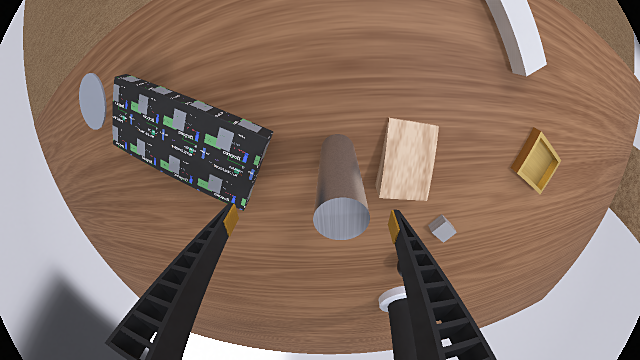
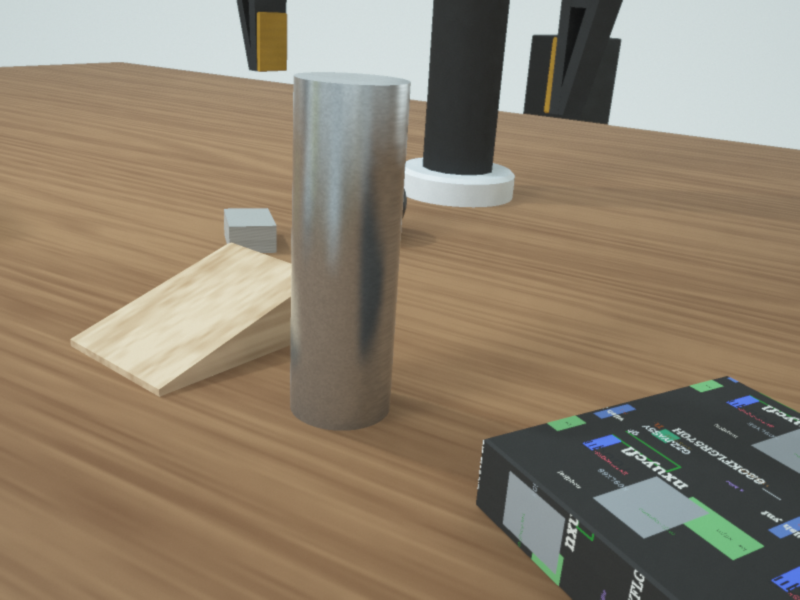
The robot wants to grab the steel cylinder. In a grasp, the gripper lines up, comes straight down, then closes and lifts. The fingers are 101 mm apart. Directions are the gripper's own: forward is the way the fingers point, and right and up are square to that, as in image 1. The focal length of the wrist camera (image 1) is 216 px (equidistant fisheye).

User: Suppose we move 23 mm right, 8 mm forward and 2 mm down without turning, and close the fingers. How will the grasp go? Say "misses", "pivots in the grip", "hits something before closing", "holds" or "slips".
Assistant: holds

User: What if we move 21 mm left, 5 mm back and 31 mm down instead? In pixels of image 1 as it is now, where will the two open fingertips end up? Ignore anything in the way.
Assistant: [220, 244] and [353, 254]

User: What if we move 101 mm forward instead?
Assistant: [271, 151] and [367, 153]
